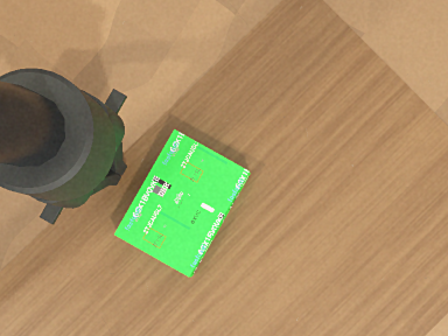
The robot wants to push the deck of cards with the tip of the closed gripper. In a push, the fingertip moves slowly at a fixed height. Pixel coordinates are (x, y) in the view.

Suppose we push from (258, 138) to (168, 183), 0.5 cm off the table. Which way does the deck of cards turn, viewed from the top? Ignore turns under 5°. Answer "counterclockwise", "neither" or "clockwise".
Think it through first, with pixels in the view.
In the view, it goes mostly left.
The center of mass is at (183, 203).
The push's line passes above the center of mass.
Pushing left, above the center of mass, turns it counterclockwise.
Answer: counterclockwise
